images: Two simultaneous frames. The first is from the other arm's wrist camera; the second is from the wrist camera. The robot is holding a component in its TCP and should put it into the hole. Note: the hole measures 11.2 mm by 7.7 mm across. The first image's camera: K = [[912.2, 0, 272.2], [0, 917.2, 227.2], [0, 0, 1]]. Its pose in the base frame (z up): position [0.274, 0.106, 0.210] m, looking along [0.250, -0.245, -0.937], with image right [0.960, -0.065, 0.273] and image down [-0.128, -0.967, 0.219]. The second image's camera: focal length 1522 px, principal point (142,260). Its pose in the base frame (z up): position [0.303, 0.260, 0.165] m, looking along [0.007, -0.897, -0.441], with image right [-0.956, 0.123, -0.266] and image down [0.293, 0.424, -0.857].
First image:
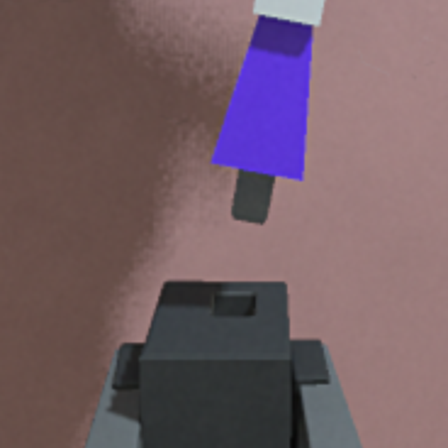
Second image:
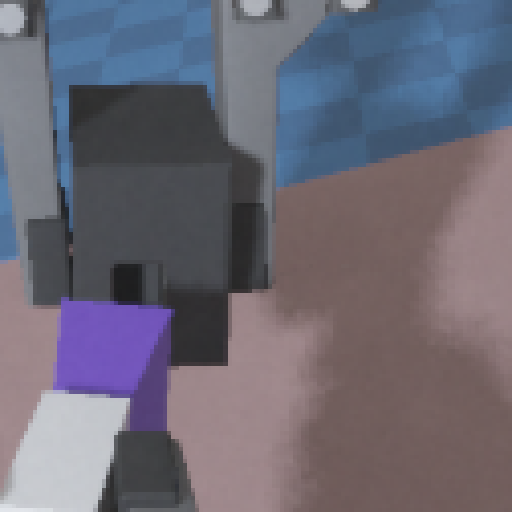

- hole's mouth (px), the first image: (233,303)
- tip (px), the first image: (249,215)
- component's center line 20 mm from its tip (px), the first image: (270,102)
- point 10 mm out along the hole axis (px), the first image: (233,250)
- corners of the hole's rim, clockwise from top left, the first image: (214,291), (255,292), (254,315), (210,315)
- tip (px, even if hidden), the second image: (124,344)
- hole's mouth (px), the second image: (138,298)
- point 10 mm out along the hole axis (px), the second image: (142,325)
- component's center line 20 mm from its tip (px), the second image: (103,407)
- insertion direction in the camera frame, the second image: [-0.05, -0.38, 0.92]
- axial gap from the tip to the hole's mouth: 17 mm
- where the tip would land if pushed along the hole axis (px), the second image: (120,298)
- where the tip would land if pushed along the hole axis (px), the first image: (249,303)
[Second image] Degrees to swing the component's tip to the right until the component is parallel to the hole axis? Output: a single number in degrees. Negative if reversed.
-10
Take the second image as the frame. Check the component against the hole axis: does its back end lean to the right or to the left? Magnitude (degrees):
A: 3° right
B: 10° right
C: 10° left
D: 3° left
C
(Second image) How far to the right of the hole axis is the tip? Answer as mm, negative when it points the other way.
-3
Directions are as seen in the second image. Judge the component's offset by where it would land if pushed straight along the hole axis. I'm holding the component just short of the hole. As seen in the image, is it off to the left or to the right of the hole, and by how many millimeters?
To the left, 3 mm
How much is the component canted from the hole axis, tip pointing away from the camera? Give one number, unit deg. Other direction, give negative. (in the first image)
1
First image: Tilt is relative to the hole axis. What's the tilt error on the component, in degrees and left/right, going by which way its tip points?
10° left
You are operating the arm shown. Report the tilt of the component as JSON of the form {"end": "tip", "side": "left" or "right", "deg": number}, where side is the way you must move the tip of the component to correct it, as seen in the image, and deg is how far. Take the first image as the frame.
{"end": "tip", "side": "right", "deg": 10}
